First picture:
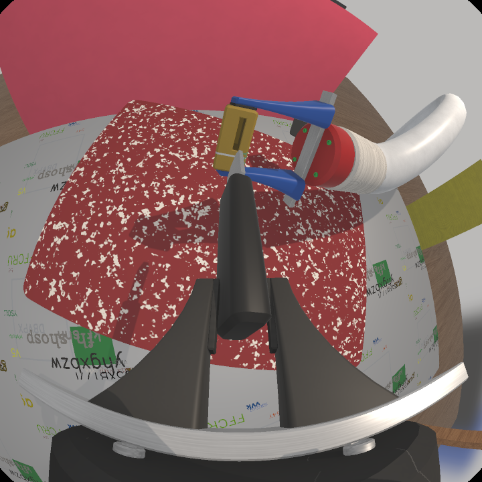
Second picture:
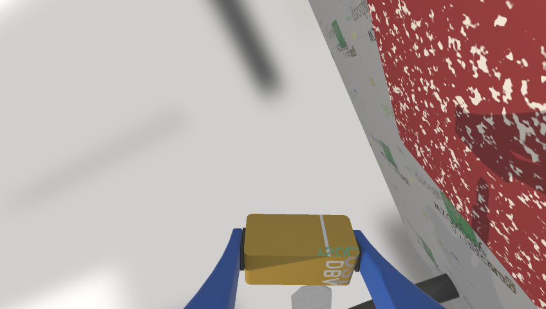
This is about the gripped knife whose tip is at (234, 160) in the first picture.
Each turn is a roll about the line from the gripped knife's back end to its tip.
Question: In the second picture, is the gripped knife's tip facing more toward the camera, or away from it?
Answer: Toward

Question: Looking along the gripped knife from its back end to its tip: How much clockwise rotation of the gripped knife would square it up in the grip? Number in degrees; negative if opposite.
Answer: -21.9

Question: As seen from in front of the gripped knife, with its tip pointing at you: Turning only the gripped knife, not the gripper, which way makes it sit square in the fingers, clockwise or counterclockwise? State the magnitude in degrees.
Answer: Clockwise, 21.9 degrees

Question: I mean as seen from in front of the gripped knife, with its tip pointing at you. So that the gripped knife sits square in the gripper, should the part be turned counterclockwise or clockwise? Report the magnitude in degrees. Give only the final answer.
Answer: Clockwise, 21.9 degrees
